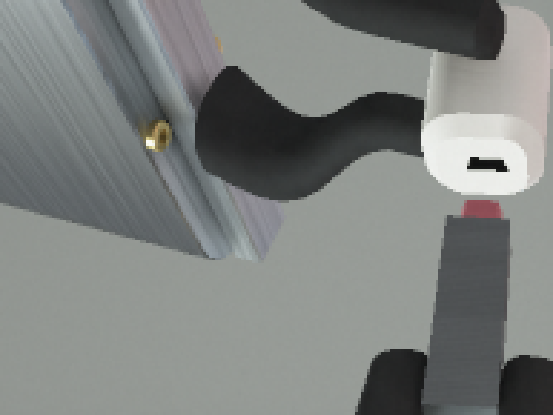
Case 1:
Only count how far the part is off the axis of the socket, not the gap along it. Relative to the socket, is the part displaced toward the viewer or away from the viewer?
Toward the viewer
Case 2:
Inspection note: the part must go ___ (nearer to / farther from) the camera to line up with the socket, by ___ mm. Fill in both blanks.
Farther from, 4.1 mm
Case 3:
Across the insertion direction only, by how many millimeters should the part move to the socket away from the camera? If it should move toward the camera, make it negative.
+4.1 mm
